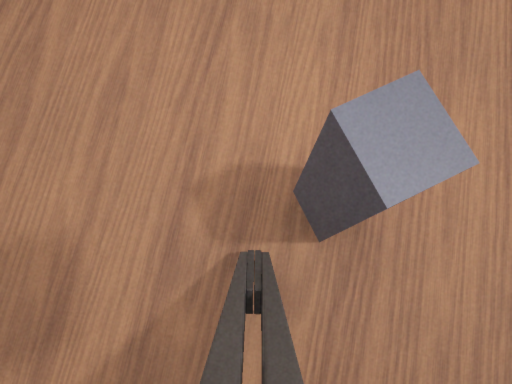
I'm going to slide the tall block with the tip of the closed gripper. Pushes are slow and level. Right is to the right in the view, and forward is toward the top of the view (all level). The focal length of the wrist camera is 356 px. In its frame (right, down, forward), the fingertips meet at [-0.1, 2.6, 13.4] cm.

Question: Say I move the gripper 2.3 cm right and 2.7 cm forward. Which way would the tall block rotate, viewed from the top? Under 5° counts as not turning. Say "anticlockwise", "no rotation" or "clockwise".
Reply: clockwise
